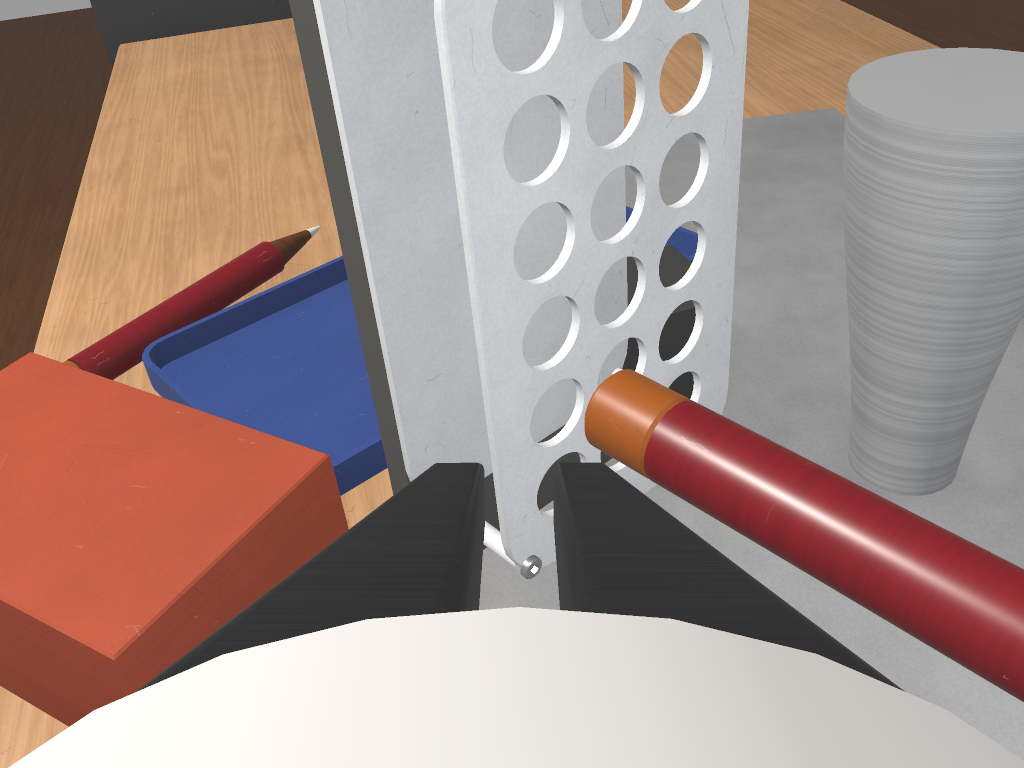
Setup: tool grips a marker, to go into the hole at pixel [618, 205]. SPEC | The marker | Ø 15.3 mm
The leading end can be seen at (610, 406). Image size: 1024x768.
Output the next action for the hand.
Move the marker 35.7 mm up in the image and 18.4 mm away from the camera. Then slide it straight in.
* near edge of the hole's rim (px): (596, 192)
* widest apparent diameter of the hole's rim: 82 px
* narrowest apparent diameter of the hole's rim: 50 px
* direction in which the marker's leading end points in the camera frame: [-0.67, -0.38, 0.63]
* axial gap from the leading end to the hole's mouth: 31.7 mm
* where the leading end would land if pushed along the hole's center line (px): (493, 342)
